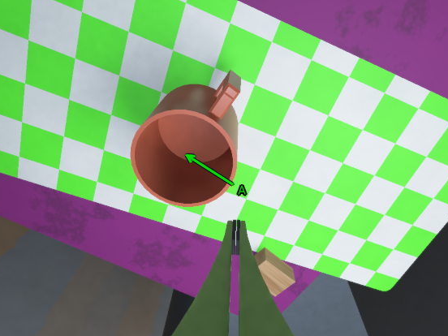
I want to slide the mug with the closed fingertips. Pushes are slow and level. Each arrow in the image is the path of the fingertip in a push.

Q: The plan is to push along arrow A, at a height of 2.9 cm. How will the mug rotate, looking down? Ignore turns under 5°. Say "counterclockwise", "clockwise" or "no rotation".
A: clockwise
